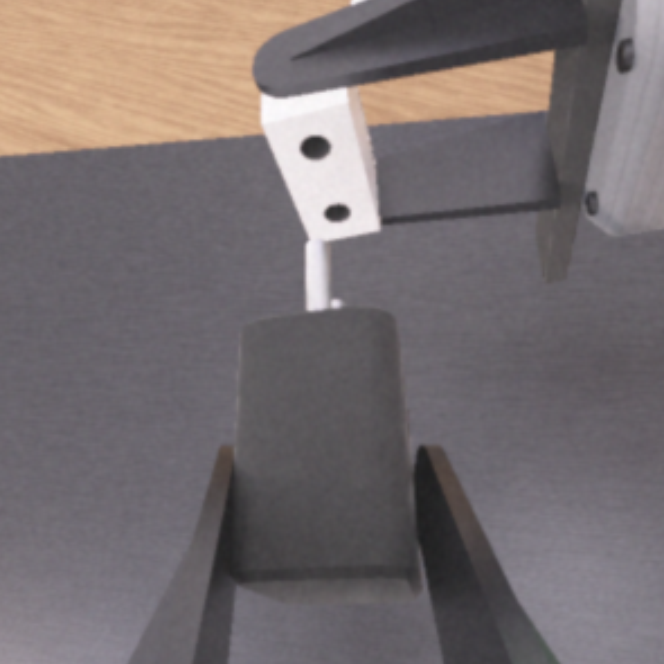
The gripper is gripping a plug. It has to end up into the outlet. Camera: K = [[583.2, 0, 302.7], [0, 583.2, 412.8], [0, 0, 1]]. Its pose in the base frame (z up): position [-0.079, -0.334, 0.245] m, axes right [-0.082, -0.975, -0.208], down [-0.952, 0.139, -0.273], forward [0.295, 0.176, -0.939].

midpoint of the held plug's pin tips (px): [327, 276]
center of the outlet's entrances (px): [327, 182]
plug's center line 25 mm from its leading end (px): [330, 394]
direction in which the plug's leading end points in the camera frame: [-0.01, -0.92, 0.40]
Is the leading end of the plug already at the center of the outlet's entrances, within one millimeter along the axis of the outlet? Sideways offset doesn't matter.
no
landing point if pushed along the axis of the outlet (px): [325, 175]
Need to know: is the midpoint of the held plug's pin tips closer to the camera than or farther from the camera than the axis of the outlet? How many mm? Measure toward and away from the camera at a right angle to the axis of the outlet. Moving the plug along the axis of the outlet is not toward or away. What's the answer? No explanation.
2.0 mm closer
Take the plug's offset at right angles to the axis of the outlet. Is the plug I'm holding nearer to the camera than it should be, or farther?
It's nearer than it should be.
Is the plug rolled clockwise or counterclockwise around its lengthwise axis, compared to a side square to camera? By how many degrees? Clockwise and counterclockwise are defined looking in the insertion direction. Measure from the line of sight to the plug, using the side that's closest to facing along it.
9° counterclockwise
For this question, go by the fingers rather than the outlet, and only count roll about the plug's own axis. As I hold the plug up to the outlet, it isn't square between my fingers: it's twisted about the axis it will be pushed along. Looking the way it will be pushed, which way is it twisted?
Counterclockwise
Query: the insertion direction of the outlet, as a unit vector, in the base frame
[0.99, -0.05, -0.12]
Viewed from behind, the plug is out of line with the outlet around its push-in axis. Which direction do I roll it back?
Counterclockwise
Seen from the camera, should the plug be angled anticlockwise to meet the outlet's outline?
Yes
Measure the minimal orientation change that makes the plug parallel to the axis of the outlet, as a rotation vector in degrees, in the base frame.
[0, 0, 0]
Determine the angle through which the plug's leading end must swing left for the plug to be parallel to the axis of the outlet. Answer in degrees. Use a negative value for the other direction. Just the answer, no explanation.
0
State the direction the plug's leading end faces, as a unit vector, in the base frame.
[0.99, -0.05, -0.12]
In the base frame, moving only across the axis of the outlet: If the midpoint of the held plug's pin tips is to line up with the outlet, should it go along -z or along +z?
-z
